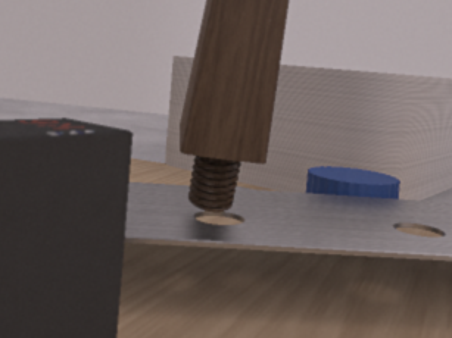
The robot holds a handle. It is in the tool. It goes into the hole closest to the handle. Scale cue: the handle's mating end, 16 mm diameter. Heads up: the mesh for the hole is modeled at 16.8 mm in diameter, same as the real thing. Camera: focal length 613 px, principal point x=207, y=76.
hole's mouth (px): x=219, y=217
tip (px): x=210, y=201
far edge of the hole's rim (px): x=219, y=211
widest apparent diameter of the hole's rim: 52 px
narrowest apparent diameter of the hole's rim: 13 px
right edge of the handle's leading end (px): x=231, y=204
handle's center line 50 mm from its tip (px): x=235, y=60
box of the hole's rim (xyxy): [193, 210, 245, 224]
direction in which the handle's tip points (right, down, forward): [-0.16, 0.95, 0.27]
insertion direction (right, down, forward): [-0.08, 1.00, 0.03]
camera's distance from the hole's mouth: 20.3 cm
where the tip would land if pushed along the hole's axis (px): x=209, y=209
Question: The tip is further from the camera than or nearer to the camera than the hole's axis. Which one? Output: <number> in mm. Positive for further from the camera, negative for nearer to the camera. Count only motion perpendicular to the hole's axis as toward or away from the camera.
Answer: 9.5
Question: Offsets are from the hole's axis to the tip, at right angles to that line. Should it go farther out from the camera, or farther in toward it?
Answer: Farther in toward the camera, 9.5 mm.
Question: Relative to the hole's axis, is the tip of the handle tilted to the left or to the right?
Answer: left
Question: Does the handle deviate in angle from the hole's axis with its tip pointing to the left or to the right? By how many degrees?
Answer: left, 5.1°
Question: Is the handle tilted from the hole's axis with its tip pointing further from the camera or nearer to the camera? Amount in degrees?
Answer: further, 14.2°
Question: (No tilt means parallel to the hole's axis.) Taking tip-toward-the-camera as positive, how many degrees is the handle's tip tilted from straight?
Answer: -14.2 degrees
